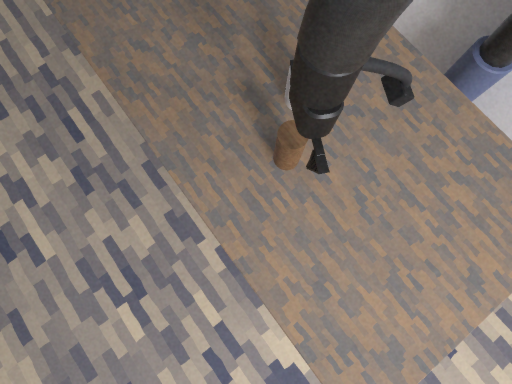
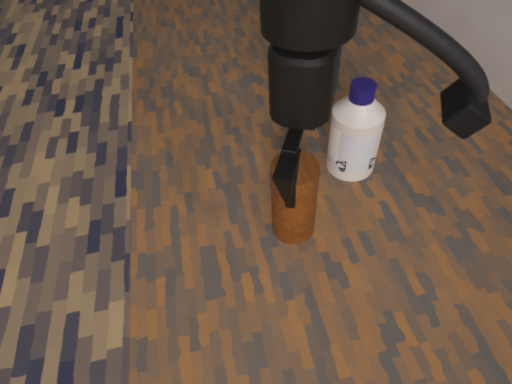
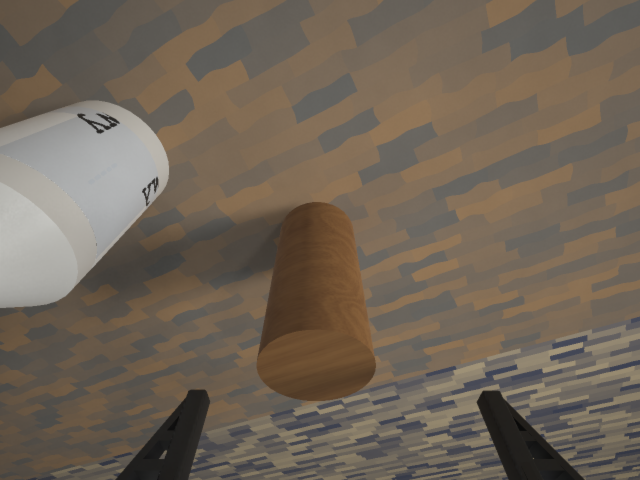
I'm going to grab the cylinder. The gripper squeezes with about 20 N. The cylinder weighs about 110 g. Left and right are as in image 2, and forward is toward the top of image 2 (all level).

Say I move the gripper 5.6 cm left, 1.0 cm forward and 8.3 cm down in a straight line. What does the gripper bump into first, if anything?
Nothing
